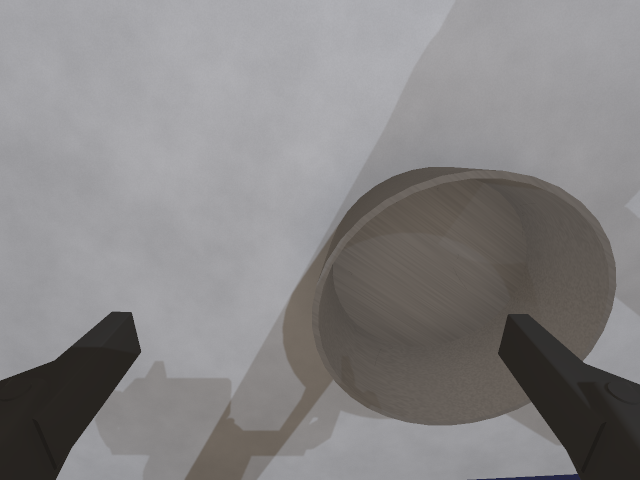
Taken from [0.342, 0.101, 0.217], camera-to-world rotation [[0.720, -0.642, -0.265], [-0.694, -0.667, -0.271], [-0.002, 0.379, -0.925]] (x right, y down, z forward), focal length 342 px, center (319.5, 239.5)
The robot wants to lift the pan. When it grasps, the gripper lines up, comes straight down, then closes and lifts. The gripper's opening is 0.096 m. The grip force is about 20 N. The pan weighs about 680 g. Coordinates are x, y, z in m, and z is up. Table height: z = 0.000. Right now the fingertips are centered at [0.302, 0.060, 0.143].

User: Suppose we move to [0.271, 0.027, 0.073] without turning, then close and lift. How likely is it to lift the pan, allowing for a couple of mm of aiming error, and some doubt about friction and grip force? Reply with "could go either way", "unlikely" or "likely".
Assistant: unlikely

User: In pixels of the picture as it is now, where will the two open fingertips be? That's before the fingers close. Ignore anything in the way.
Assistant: [226, 318] and [417, 319]
